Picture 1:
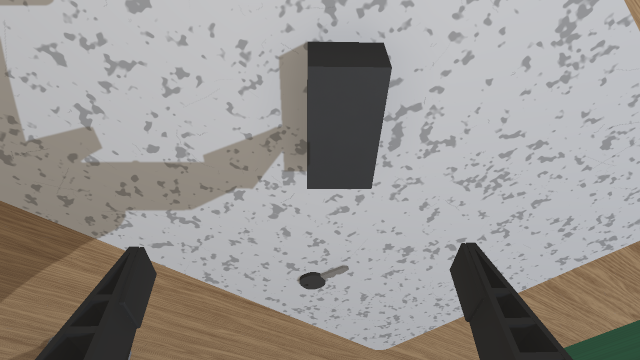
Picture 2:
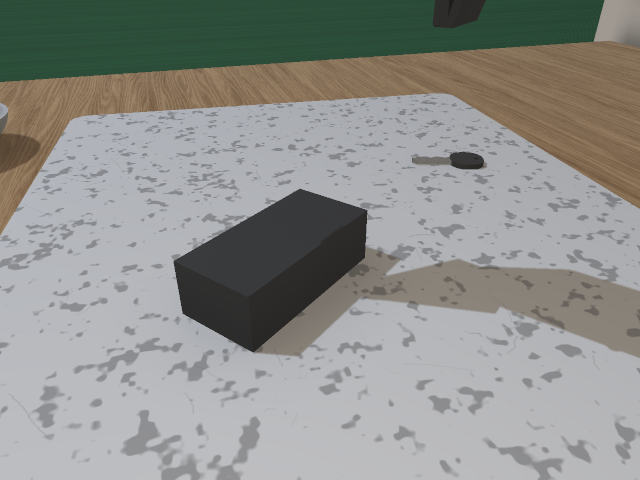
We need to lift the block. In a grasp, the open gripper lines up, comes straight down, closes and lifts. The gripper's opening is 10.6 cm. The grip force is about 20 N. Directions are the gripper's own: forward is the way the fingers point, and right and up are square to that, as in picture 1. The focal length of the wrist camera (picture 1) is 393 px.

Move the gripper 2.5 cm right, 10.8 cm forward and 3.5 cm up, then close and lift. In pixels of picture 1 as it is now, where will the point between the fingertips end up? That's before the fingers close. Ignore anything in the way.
[354, 31]

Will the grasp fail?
Yes
